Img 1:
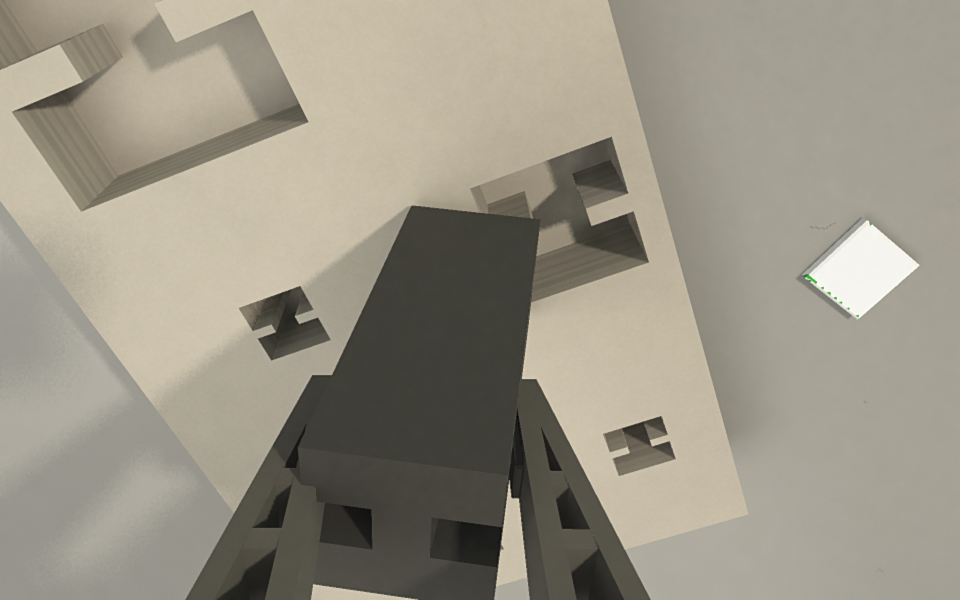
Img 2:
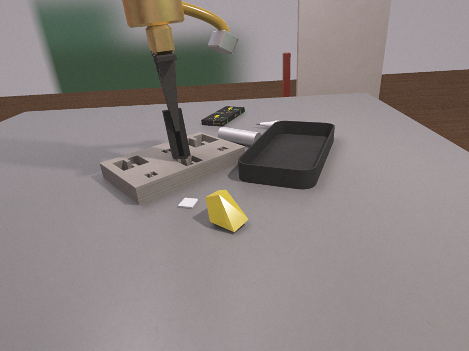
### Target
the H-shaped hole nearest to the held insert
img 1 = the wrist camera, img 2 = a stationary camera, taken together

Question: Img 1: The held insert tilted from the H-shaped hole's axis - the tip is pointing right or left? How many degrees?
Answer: 9° right

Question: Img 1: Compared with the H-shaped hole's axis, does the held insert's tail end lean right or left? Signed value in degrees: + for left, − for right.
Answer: 9

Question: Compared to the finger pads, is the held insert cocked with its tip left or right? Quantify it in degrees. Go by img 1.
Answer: 10° right

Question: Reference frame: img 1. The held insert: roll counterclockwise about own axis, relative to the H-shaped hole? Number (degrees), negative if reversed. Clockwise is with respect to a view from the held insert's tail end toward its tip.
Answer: -24

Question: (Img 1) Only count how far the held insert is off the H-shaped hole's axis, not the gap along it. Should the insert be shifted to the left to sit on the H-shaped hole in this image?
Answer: No

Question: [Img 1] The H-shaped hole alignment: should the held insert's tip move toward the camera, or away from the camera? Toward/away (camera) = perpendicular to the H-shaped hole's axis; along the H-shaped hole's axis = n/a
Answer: Toward

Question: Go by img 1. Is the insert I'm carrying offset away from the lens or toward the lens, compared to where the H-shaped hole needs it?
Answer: It's offset away from the lens.
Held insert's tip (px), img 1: (472, 268)
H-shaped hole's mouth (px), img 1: (562, 226)
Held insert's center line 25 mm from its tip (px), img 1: (453, 337)
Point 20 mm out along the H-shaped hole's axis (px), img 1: (576, 272)
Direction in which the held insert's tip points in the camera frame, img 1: [0.12, -0.53, 0.84]
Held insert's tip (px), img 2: (181, 155)
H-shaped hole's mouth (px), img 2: (189, 160)
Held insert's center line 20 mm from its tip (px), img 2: (178, 142)
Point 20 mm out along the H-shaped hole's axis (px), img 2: (187, 147)
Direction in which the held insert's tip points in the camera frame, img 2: [0.15, 0.94, 0.30]
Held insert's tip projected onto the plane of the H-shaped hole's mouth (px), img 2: (181, 157)
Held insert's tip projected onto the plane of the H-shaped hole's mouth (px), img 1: (471, 262)
